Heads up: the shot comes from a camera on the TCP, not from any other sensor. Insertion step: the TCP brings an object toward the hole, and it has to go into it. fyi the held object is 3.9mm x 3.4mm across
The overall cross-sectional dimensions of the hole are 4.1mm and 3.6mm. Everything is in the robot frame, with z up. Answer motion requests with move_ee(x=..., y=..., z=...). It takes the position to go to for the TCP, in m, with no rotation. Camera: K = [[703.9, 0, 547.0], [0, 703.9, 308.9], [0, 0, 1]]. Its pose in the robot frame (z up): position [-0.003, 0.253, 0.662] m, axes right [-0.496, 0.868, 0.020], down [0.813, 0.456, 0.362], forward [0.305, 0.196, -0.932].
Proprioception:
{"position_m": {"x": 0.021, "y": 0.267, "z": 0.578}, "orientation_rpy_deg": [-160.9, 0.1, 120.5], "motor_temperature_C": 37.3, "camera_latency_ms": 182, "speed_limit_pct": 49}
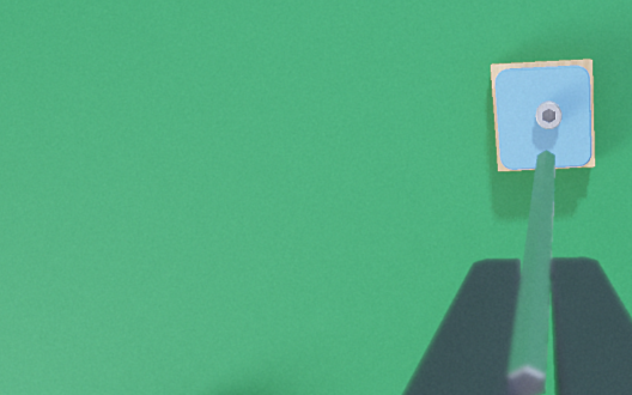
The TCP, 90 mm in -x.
move_ee(x=-0.069, y=0.267, z=0.578)
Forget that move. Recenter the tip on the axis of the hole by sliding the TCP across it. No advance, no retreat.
move_ee(x=0.020, y=0.269, z=0.578)
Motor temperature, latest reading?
37.3 C
